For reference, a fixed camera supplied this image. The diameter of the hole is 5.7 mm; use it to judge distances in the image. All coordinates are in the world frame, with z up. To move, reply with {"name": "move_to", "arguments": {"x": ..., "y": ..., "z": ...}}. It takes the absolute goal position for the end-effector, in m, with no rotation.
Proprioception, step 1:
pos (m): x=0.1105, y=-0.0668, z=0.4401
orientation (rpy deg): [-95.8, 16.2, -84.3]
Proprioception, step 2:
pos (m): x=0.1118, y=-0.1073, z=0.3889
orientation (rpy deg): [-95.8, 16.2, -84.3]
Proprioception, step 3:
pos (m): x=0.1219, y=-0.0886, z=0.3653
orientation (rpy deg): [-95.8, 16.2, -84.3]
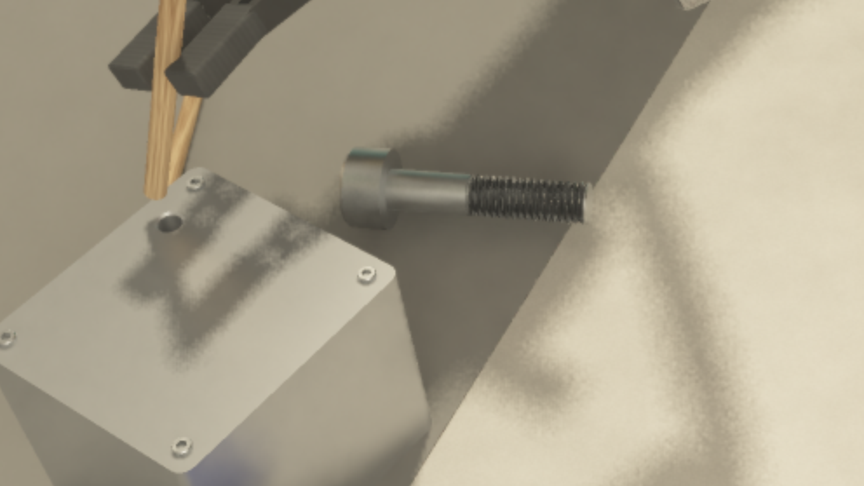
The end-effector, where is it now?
x=0.1219, y=-0.0886, z=0.3653
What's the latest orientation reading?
[-95.8, 16.2, -84.3]
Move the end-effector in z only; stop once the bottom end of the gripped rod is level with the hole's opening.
{"name": "move_to", "arguments": {"x": 0.1219, "y": -0.0886, "z": 0.3581}}
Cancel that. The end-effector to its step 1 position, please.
{"name": "move_to", "arguments": {"x": 0.1105, "y": -0.0668, "z": 0.4401}}
